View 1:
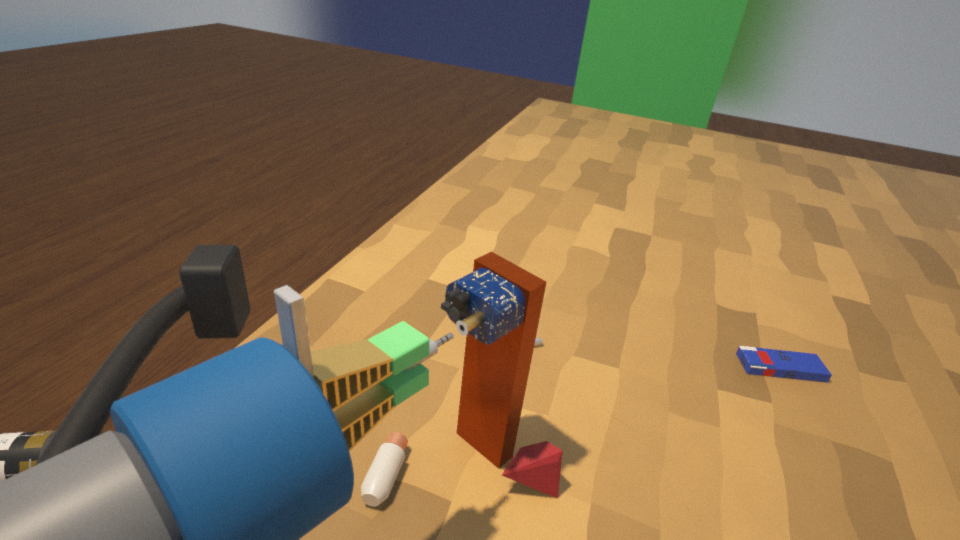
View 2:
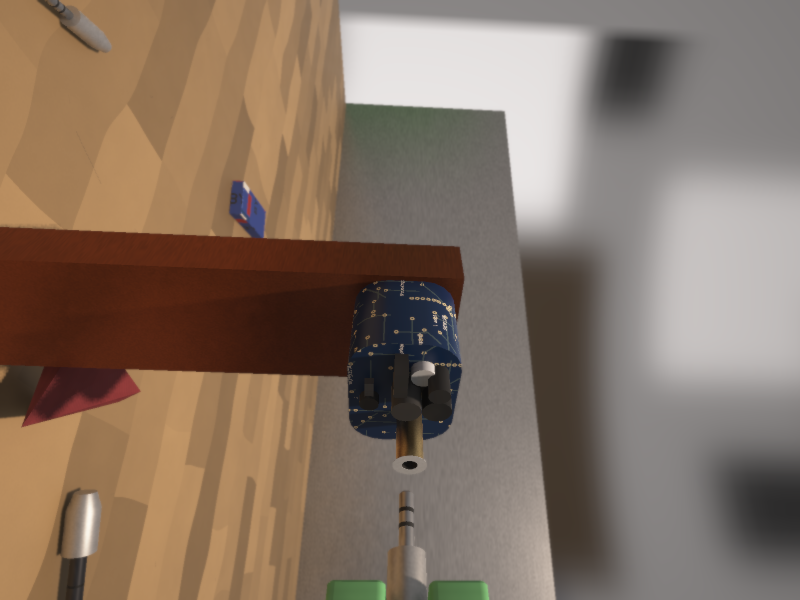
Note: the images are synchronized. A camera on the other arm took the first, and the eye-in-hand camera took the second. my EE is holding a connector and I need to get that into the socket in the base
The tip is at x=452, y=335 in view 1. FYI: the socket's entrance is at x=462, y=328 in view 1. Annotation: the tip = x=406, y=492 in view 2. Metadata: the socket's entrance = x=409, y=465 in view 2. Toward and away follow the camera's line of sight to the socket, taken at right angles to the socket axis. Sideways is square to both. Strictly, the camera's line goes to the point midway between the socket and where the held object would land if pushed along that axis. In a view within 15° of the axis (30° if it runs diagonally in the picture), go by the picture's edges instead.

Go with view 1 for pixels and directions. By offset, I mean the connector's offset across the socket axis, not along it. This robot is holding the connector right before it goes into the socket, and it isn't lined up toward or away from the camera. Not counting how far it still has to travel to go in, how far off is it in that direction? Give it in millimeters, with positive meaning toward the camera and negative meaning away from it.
-0.7 mm
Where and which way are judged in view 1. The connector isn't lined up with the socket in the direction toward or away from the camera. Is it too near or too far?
Too far
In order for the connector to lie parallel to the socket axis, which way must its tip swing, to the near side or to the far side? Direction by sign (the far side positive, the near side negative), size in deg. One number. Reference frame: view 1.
0
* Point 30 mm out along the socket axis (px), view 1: x=420, y=352
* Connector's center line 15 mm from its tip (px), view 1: x=431, y=347
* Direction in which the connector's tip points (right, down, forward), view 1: [0.68, -0.34, 0.65]
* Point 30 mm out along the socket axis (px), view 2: x=411, y=597
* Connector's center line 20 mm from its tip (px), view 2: x=406, y=583
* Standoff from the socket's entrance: 7.4 mm
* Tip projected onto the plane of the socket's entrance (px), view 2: x=406, y=464
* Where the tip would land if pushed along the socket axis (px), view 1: x=461, y=329
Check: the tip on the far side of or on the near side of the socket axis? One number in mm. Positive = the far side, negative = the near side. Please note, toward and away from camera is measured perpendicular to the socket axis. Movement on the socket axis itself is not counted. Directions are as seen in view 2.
-0.1
